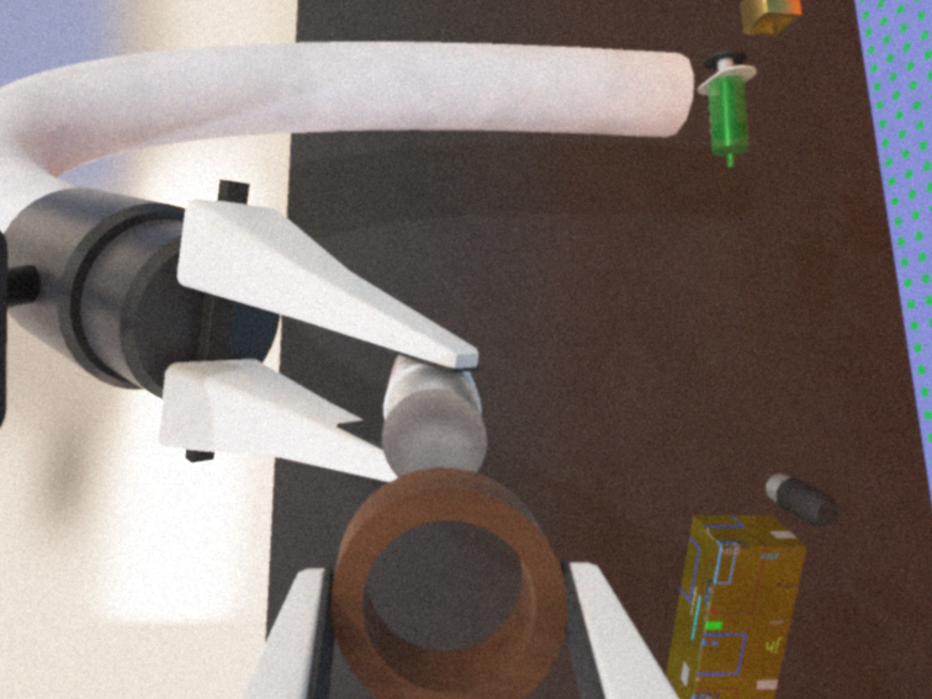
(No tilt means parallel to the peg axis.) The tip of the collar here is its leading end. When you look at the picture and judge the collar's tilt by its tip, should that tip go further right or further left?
The tip should go further right.
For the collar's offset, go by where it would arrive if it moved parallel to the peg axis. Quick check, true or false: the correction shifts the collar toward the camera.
True
